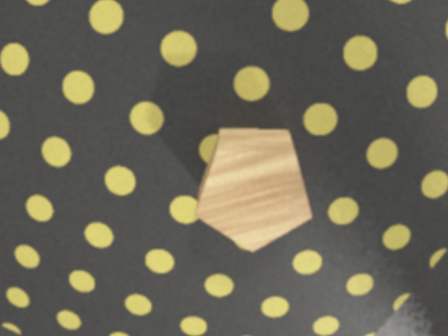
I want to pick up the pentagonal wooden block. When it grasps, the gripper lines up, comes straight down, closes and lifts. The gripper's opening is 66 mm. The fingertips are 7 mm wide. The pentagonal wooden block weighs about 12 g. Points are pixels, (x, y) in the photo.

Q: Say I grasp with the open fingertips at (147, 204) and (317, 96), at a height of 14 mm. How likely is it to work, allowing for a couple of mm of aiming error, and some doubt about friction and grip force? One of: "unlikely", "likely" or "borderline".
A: unlikely
